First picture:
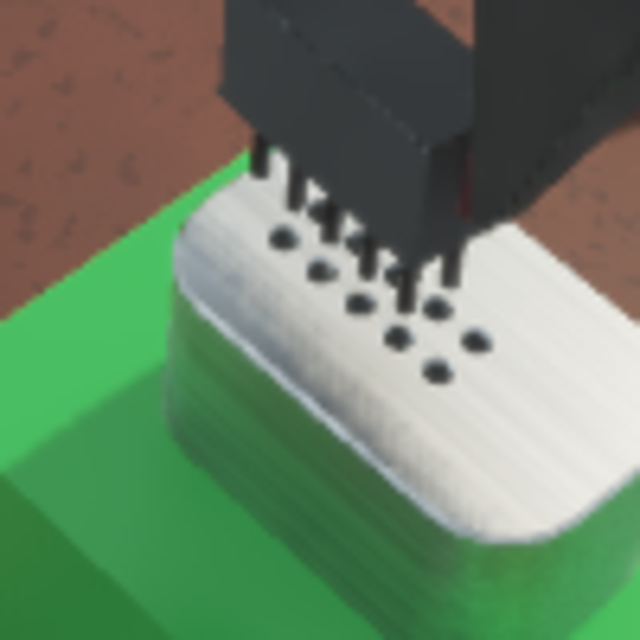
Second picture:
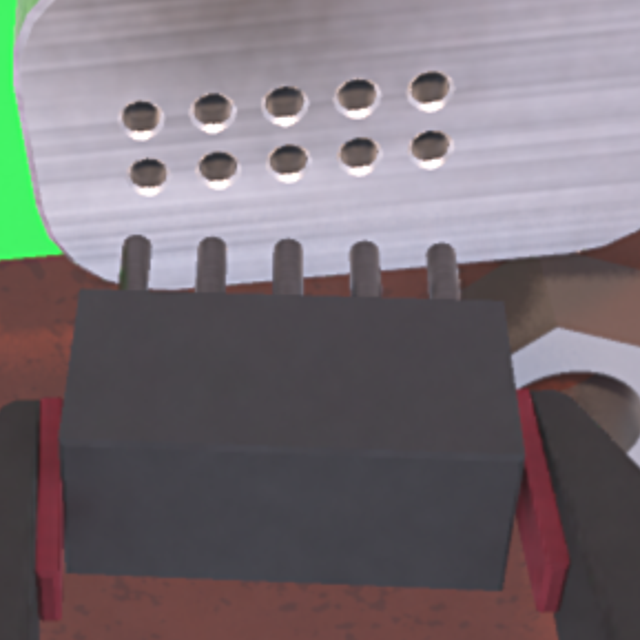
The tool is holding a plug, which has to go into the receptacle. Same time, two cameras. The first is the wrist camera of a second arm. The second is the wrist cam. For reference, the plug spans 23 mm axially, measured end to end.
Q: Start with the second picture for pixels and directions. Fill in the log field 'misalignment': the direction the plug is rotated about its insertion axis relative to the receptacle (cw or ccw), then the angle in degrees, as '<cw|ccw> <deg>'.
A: cw 5
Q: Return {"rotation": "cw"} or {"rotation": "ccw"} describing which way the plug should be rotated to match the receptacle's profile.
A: {"rotation": "ccw"}
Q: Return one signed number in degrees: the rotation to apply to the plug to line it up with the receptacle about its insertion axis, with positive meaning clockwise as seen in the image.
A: -5
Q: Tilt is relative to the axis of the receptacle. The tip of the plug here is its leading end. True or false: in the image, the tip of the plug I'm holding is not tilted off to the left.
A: True
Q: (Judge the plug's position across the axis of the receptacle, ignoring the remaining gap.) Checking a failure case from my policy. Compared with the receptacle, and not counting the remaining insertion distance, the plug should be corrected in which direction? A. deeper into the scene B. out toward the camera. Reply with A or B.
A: B
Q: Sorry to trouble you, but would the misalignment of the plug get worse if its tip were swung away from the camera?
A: Yes
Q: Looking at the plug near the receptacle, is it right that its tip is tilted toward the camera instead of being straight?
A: No
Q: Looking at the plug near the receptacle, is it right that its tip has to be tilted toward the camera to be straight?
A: Yes
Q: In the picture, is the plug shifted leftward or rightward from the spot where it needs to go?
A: It's shifted leftward.
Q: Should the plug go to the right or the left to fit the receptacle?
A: It should go to the right.
